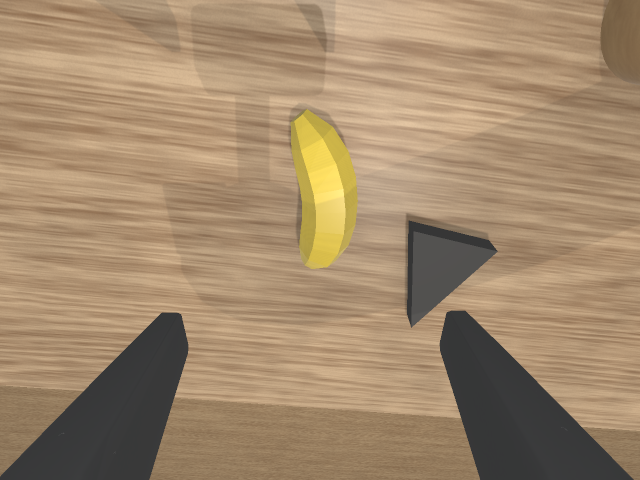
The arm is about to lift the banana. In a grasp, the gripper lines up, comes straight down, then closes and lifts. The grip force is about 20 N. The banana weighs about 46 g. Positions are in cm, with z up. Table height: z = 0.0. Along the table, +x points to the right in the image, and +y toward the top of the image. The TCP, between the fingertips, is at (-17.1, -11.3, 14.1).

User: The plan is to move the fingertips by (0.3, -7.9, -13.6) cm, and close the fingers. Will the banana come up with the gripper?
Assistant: No

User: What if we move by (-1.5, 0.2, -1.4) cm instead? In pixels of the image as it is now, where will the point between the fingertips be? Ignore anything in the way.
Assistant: (263, 290)

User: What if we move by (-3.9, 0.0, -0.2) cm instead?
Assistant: (162, 325)

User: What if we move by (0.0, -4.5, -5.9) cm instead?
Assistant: (314, 311)

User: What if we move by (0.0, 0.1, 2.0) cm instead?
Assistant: (314, 394)

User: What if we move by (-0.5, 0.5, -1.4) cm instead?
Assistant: (298, 279)

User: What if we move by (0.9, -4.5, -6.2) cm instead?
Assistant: (334, 307)

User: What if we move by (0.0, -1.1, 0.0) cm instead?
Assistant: (314, 360)

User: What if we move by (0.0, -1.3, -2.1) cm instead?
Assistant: (314, 311)
